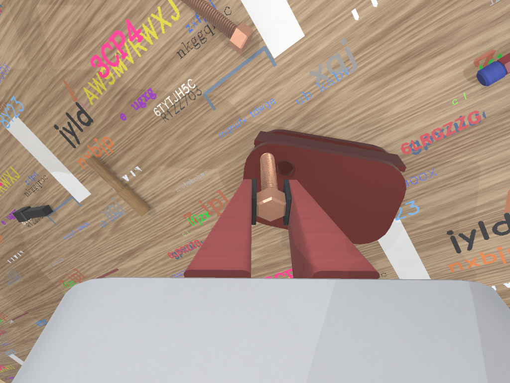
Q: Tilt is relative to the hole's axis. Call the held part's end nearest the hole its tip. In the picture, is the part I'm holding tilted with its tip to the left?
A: Yes
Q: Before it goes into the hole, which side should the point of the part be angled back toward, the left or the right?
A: It should be angled back toward the right.
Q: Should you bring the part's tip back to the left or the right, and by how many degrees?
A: The right, 14°
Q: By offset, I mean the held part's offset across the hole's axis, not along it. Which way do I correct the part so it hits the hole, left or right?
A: right
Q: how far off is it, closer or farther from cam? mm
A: closer, 7 mm
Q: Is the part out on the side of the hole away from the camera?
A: No
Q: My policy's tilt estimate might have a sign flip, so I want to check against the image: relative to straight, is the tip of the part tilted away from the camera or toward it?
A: The tip is tilted toward the camera.
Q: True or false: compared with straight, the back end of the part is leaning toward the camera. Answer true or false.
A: false
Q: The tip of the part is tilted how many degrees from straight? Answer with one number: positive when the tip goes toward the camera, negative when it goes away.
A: +6°
